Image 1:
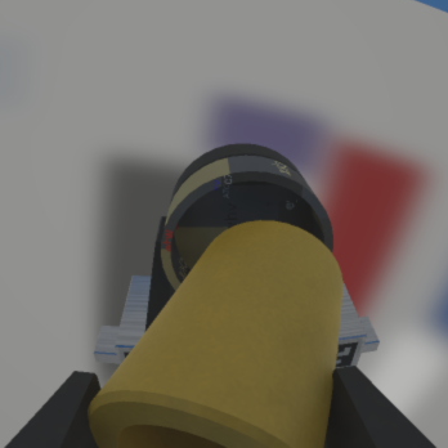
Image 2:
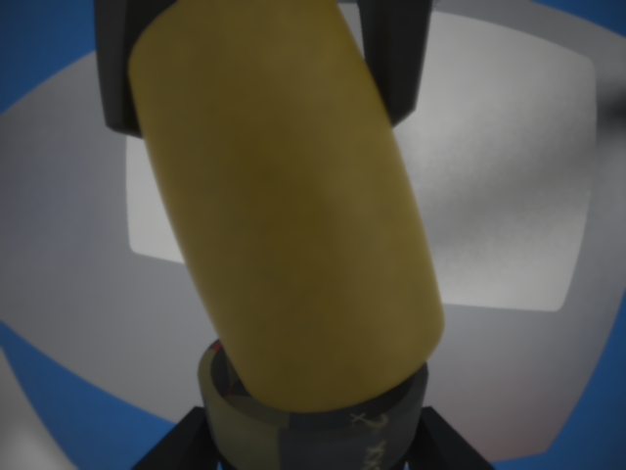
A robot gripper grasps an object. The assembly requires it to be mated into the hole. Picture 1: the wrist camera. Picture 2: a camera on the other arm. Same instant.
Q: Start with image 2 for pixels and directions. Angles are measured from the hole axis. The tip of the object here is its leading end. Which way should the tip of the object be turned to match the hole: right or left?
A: Left

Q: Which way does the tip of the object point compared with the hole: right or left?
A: Right

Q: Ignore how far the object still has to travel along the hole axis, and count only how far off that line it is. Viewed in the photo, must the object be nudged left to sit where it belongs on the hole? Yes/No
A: Yes

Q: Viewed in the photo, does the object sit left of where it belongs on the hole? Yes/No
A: No

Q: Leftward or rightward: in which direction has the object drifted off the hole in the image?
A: Rightward

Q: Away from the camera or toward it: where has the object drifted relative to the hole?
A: Toward it

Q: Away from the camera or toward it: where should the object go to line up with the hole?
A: Away from it
